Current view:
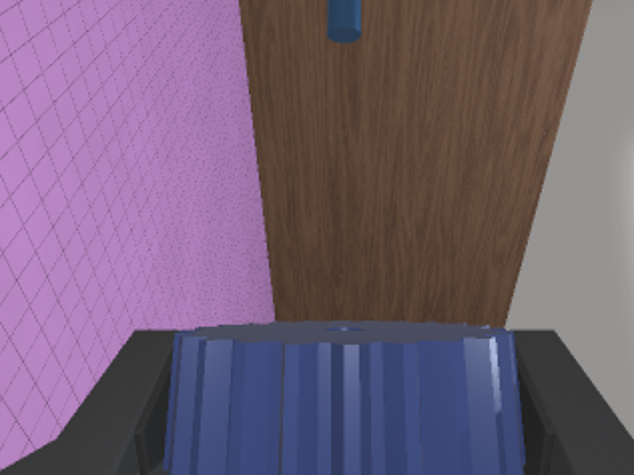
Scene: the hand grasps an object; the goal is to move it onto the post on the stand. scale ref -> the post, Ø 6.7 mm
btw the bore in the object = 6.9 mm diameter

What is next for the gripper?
It's lined up and straight, so slide it straight on.

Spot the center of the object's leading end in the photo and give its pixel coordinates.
(344, 329)

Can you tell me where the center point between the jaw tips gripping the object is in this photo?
(344, 372)

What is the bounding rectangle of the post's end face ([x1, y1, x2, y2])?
[327, 26, 361, 43]

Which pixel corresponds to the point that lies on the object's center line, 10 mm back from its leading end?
(344, 395)

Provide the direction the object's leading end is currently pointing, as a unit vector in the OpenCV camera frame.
[0.00, -0.96, 0.29]

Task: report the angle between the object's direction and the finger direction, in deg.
55.7

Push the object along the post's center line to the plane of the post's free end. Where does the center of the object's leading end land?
(344, 35)

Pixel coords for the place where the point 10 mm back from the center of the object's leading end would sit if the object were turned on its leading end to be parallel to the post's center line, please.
(344, 395)

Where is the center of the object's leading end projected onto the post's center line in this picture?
(344, 329)

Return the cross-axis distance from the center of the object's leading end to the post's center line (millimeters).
0.0
